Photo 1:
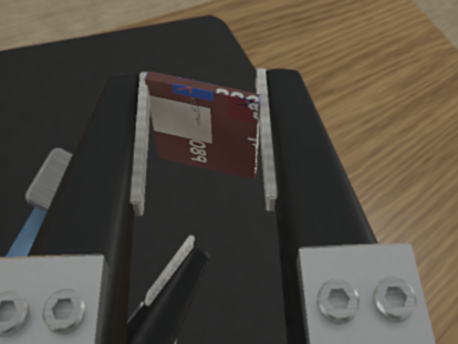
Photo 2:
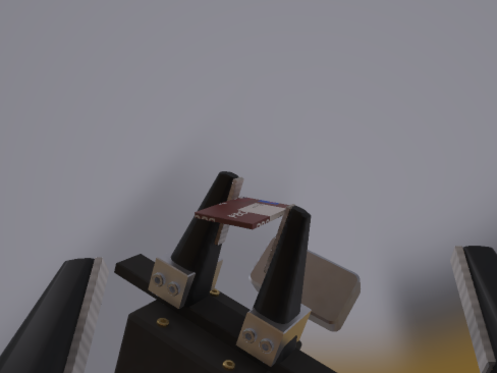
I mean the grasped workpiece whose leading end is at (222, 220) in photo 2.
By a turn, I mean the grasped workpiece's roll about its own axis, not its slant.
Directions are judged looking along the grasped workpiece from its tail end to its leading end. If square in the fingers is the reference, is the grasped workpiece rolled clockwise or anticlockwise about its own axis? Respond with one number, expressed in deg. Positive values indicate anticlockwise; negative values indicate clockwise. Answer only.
-17
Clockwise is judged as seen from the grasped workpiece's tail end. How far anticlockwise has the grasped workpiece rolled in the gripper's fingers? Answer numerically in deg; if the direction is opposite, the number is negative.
-17
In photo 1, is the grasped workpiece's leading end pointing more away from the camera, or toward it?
away
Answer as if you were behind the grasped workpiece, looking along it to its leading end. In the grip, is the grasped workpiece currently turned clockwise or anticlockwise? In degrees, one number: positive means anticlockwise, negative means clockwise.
-17
